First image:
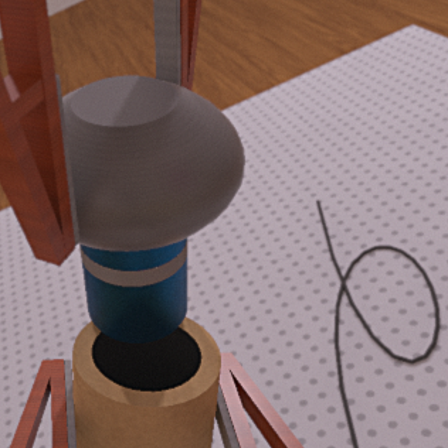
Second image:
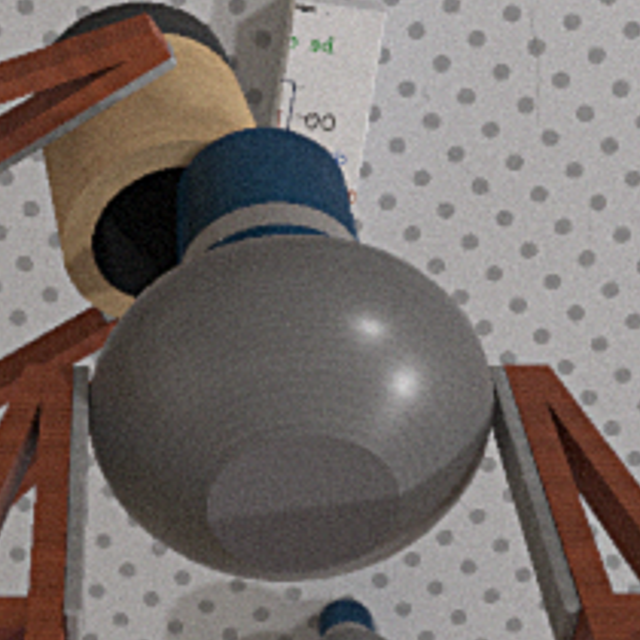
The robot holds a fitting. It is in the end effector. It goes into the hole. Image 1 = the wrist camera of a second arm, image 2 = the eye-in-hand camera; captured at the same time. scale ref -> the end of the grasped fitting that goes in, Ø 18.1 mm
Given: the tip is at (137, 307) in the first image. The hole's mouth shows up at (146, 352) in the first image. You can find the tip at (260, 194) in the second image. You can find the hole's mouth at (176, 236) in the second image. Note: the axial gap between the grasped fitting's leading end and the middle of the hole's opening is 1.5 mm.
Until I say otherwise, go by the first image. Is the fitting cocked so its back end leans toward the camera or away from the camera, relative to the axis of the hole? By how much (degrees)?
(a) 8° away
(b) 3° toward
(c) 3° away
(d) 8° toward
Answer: d
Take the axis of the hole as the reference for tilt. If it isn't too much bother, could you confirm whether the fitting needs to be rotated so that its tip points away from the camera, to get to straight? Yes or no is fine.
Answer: No
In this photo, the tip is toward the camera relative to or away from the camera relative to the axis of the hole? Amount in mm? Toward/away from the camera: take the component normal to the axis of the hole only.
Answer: away, 10.2 mm
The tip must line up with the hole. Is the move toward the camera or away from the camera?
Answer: toward
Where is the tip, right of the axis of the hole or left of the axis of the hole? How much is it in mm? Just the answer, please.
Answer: left, 1.8 mm
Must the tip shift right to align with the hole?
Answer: yes
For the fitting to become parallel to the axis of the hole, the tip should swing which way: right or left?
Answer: left
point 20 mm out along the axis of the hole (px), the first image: (151, 252)
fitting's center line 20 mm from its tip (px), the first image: (132, 220)
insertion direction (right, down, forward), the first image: [0.01, 0.89, 0.46]
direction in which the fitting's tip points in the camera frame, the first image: [0.10, 0.81, 0.57]
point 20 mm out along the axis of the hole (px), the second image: (215, 365)
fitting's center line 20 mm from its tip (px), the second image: (278, 320)
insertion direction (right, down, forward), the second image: [-0.18, -0.50, 0.85]
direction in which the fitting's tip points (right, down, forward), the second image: [-0.03, -0.49, 0.87]
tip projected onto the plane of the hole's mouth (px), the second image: (257, 185)
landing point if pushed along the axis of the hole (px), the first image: (137, 314)
